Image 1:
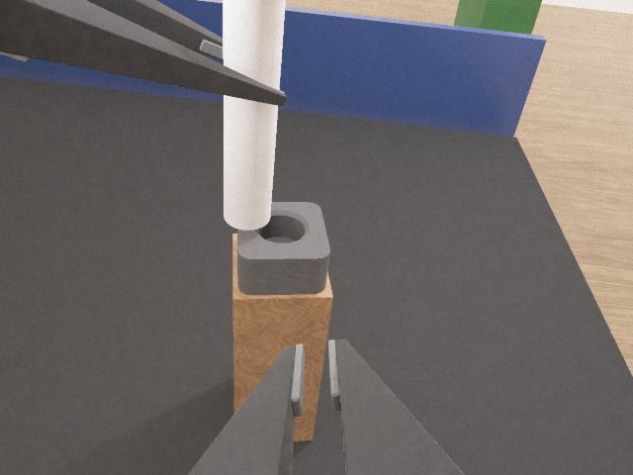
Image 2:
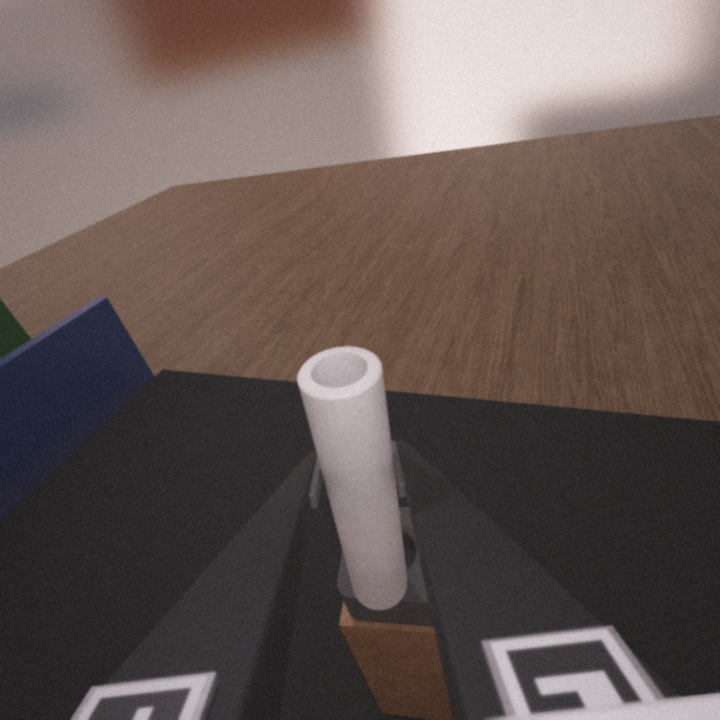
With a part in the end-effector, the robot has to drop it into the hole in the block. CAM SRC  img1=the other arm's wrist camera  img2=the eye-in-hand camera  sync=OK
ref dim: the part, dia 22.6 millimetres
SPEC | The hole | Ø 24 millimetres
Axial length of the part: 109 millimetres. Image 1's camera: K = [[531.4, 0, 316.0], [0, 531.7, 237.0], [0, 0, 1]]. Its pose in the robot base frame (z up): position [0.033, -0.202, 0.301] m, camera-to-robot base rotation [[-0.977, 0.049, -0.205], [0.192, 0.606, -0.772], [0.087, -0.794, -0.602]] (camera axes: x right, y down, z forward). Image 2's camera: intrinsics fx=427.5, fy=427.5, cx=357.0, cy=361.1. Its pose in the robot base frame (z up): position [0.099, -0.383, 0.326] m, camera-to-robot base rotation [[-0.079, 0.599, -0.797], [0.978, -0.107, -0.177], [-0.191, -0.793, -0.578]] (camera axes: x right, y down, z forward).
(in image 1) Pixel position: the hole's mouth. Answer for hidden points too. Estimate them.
[281, 225]
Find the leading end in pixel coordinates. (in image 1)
[247, 215]
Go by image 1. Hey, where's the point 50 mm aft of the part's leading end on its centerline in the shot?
[250, 123]
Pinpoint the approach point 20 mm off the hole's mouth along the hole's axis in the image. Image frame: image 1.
[283, 191]
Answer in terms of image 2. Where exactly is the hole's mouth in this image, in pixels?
[388, 549]
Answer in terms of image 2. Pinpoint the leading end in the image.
[379, 581]
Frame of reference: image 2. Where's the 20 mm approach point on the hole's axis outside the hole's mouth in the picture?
[381, 523]
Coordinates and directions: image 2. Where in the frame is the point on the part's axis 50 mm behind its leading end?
[365, 507]
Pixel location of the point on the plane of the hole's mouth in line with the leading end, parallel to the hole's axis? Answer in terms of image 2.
[381, 587]
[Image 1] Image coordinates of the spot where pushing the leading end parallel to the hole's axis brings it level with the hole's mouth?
[247, 224]
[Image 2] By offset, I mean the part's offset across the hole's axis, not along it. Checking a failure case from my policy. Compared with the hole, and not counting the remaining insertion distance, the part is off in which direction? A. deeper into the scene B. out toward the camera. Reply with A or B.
B
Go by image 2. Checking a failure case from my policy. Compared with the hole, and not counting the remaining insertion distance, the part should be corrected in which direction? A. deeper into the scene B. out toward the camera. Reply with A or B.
A
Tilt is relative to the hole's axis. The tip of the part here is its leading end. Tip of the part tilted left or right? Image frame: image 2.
Left
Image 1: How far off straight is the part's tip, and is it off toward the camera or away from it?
4°, away from the camera
